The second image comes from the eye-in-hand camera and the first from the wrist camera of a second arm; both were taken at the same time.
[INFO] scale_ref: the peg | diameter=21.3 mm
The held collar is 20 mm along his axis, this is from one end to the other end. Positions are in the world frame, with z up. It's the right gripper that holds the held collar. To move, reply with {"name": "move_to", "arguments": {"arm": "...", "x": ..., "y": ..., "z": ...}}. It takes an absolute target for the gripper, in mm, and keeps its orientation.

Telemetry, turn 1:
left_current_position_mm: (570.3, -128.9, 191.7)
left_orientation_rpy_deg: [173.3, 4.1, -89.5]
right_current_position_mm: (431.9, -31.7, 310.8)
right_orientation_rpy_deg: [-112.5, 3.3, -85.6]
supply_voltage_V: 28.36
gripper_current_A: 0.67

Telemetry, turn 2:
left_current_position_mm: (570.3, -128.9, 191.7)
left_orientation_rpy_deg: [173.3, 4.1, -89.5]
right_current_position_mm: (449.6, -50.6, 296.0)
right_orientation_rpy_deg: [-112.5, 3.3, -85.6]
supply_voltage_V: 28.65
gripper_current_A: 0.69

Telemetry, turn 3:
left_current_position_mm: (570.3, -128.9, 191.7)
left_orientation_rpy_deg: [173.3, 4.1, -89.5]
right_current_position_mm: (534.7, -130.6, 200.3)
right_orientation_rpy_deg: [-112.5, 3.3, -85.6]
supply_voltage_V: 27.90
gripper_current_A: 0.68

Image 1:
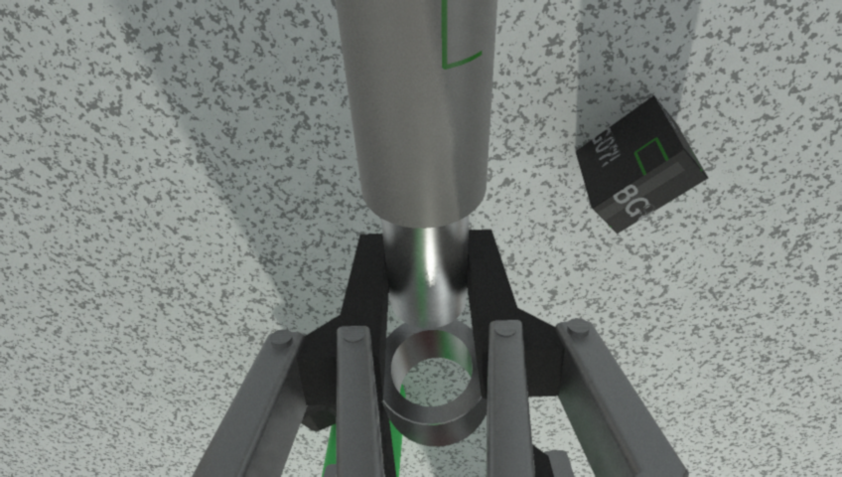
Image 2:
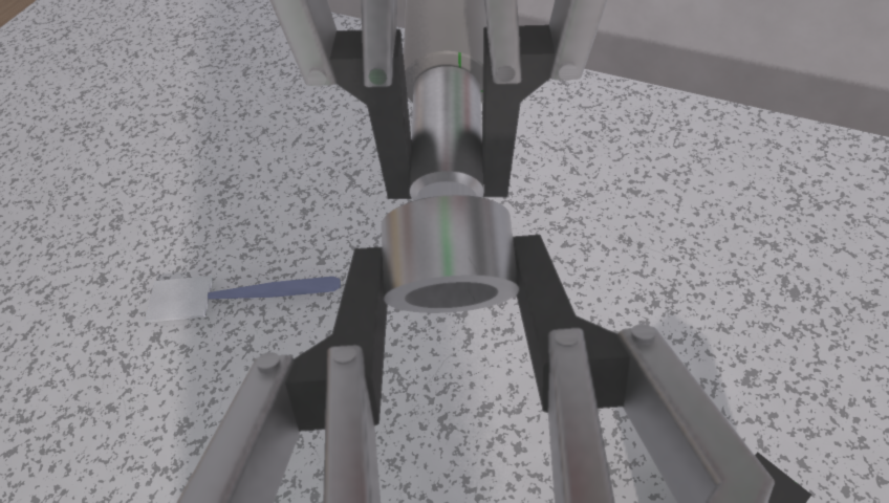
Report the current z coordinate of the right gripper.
200.3 mm
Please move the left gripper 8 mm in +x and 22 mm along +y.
{"name": "move_to", "arguments": {"arm": "left", "x": 578.3, "y": -106.9, "z": 191.7}}
